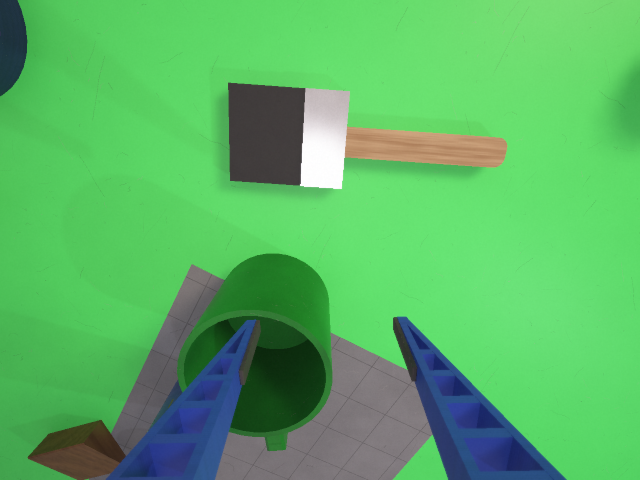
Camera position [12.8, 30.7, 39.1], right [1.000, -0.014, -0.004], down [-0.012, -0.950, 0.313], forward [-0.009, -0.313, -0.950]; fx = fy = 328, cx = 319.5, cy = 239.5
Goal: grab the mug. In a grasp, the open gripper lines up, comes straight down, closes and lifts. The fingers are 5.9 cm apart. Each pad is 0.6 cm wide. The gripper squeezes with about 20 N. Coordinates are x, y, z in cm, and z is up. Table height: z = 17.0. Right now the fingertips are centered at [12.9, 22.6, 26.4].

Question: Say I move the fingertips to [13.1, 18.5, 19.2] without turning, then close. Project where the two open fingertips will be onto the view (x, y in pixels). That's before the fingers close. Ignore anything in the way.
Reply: [285, 318] and [370, 316]

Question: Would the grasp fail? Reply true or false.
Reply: false

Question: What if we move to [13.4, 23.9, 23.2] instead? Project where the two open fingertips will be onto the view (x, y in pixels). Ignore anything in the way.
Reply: [279, 268] and [391, 265]

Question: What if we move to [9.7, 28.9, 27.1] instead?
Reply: [157, 188] and [317, 184]

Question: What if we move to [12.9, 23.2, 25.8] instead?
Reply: [261, 306] and [390, 303]

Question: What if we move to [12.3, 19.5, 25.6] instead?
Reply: [256, 370] and [374, 367]
